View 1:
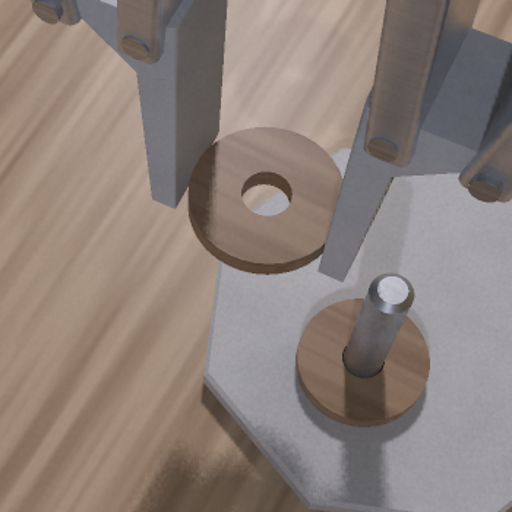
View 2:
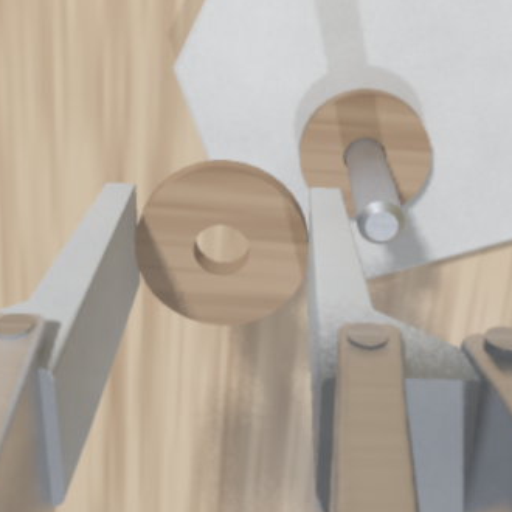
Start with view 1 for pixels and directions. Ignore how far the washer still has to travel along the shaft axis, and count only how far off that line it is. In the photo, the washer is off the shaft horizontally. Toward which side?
The left side
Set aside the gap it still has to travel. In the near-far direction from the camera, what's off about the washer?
It's too far from the camera.
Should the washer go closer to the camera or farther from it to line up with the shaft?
Closer
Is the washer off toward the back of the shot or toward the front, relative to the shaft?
Toward the back
